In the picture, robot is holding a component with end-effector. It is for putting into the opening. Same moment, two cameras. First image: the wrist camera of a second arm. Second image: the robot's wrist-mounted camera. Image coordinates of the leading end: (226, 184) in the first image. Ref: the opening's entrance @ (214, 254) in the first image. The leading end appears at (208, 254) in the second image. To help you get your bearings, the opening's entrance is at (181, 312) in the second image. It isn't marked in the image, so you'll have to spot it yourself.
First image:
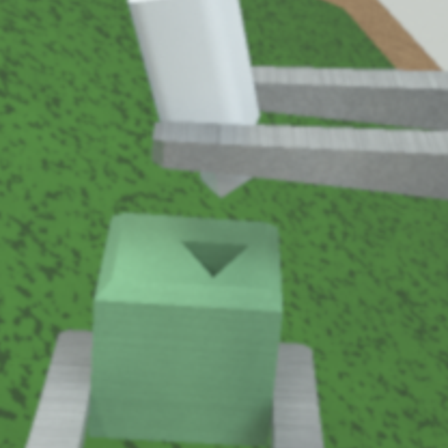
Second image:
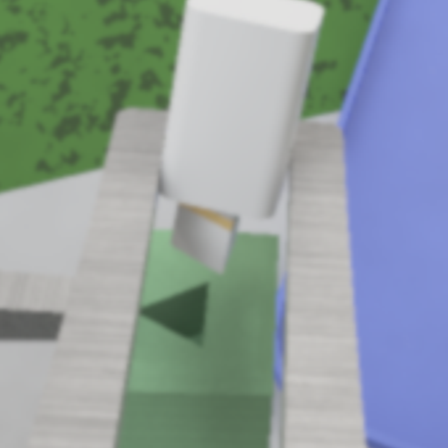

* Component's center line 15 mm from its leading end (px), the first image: (206, 94)
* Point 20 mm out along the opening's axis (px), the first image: (224, 140)
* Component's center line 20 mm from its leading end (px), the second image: (237, 104)
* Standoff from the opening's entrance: 10.6 mm
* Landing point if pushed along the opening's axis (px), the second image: (205, 319)
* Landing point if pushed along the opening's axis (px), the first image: (221, 243)
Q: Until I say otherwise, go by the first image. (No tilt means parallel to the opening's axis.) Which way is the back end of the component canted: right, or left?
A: It's canted left.
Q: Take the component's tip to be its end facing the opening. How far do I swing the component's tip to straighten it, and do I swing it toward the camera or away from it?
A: 7°, away from the camera
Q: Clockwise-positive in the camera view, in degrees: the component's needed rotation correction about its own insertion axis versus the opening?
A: -9°
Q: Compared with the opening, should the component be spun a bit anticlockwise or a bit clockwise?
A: anticlockwise
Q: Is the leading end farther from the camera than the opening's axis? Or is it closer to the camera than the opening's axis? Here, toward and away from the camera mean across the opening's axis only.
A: Farther
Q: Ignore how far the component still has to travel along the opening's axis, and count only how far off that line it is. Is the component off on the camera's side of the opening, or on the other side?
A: the other side
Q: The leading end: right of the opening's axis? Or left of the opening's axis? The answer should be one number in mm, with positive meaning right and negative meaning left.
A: +1.0
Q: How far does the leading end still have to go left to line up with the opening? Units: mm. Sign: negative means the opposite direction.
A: +1.0
